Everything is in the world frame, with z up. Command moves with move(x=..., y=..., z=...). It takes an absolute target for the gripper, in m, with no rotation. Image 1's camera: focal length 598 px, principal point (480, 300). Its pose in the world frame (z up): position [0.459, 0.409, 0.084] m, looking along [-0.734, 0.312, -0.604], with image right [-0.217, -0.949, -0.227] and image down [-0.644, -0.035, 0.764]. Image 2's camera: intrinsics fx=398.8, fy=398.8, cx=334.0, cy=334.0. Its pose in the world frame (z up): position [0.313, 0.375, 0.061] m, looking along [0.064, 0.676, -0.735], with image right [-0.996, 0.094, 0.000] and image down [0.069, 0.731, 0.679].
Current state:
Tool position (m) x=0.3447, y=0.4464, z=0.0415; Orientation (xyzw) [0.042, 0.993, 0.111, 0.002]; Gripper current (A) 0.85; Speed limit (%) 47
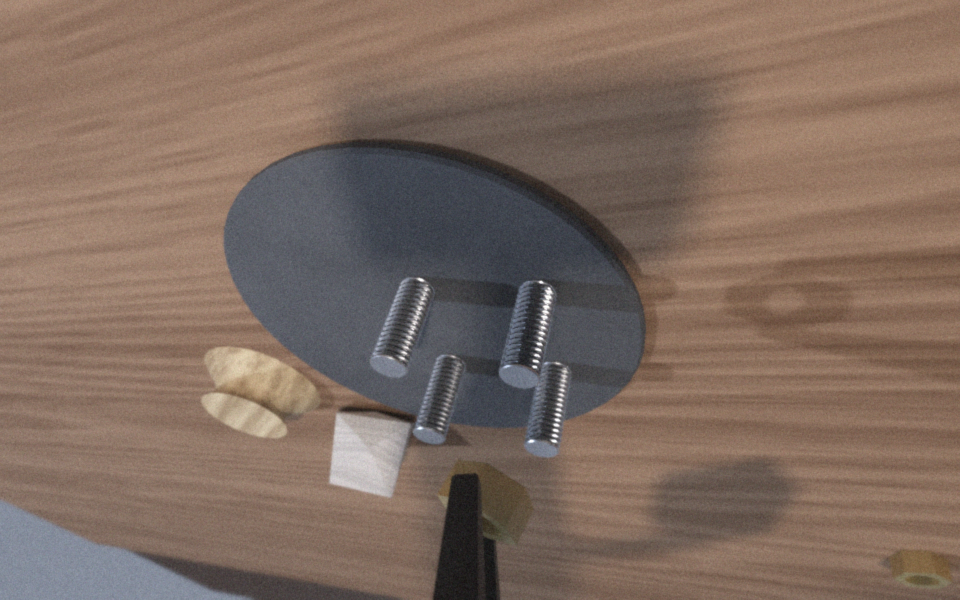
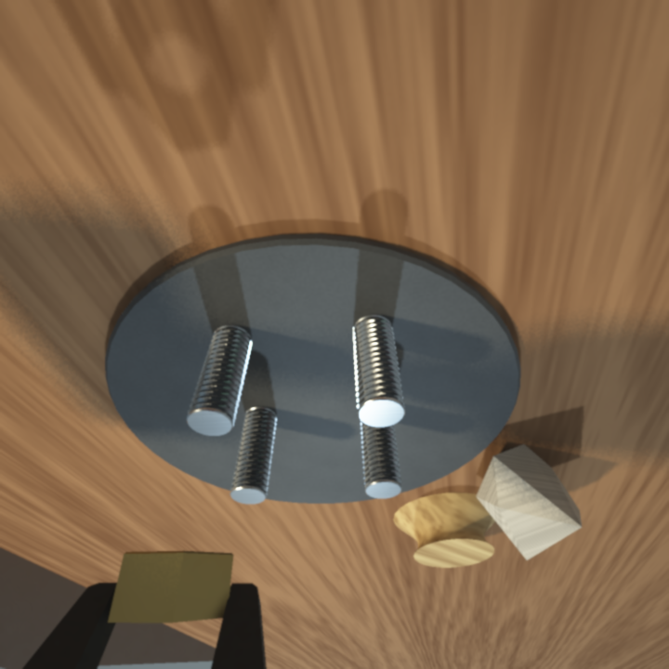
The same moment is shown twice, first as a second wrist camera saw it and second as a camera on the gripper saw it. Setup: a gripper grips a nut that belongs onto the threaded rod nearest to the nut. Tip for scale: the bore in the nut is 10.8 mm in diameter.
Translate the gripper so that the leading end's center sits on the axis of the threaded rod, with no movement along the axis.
move(x=0.3455, y=0.4463, z=0.0415)
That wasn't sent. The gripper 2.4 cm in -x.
move(x=0.3207, y=0.4464, z=0.0415)
